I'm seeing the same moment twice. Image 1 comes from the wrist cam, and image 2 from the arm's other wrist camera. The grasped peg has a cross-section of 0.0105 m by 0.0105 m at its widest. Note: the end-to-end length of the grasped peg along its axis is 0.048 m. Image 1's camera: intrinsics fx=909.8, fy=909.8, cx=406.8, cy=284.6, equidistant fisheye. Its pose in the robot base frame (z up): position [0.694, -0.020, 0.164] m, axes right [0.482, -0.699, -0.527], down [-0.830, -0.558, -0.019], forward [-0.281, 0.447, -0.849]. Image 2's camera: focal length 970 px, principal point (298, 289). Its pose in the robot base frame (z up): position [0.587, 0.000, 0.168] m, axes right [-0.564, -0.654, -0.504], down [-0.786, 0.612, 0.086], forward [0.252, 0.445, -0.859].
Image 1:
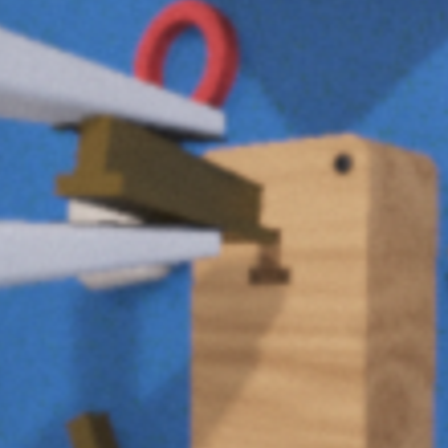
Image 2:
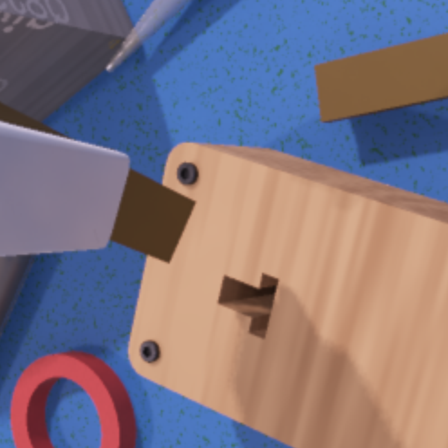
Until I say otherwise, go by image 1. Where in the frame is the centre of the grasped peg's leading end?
(248, 215)

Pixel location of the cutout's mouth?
(269, 257)

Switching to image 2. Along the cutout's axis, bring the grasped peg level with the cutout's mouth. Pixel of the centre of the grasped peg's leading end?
(233, 219)

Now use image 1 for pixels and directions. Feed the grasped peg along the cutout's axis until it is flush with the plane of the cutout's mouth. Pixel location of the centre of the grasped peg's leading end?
(321, 223)

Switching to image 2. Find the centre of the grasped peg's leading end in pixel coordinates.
(159, 222)

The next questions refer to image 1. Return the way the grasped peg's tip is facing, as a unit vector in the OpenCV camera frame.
[0.26, 0.09, 0.96]

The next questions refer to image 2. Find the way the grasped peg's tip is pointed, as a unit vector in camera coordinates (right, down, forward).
[0.48, 0.21, 0.85]

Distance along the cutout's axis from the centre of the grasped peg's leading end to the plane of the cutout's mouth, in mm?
21 mm

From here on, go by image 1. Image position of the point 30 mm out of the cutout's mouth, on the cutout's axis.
(159, 249)

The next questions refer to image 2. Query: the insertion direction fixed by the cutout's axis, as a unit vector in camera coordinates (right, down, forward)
[0.50, -0.09, 0.86]

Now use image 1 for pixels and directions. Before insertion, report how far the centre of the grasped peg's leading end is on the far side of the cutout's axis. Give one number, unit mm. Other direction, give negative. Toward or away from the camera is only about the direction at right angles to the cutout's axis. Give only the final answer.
-12

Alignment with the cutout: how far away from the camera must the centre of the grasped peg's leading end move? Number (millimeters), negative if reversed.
12

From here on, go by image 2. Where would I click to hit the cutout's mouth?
(245, 299)

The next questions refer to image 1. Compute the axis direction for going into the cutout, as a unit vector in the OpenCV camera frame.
[0.53, 0.02, 0.85]

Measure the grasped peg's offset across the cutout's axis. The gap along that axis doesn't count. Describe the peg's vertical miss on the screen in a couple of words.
Too far up

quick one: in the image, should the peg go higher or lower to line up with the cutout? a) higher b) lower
b

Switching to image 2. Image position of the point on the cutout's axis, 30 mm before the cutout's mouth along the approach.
(135, 318)

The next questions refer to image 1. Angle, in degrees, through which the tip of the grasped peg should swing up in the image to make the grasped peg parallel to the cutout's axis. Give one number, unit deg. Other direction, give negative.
6

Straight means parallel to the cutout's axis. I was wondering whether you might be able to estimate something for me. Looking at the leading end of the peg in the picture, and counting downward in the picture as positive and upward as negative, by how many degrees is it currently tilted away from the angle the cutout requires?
+6°

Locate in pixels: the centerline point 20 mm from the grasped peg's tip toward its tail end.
(194, 194)

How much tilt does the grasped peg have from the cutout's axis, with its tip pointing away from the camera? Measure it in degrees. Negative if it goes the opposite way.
16

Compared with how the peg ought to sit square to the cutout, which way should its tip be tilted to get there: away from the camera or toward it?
Toward it

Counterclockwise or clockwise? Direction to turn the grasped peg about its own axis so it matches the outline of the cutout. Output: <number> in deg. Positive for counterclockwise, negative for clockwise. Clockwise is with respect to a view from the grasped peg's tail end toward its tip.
2

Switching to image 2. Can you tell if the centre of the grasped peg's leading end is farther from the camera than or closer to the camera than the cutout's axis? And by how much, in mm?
1 mm farther
